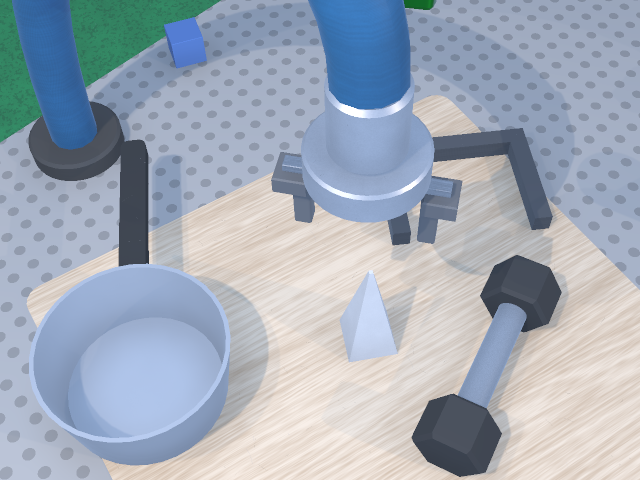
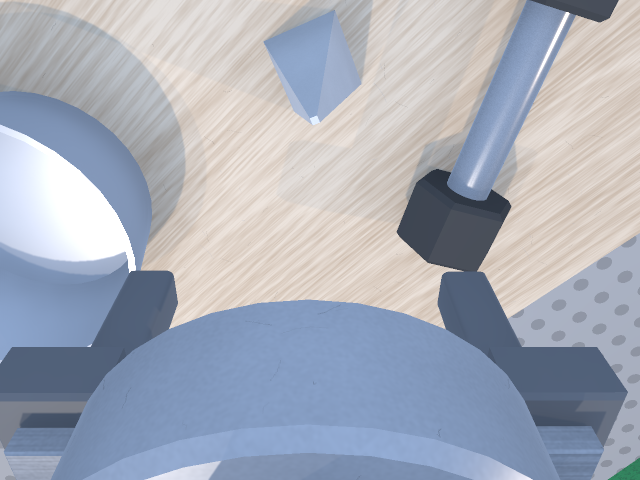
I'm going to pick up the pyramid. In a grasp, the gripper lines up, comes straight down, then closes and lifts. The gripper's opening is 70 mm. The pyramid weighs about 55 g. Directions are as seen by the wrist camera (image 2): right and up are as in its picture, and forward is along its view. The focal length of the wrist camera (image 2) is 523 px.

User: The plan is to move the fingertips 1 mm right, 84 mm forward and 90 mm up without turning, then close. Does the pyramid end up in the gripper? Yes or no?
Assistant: No

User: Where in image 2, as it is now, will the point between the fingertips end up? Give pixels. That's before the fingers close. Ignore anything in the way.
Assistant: (314, 59)

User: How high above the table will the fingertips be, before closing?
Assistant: 65 mm

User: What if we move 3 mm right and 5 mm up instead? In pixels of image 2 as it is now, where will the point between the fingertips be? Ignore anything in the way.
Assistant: (320, 269)

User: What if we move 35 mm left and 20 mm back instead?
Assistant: (154, 296)

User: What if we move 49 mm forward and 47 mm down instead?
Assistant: (311, 405)

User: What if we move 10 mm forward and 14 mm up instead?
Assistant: (309, 236)

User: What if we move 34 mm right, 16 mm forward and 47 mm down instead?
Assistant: (425, 440)

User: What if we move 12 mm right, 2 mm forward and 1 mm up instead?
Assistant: (354, 285)
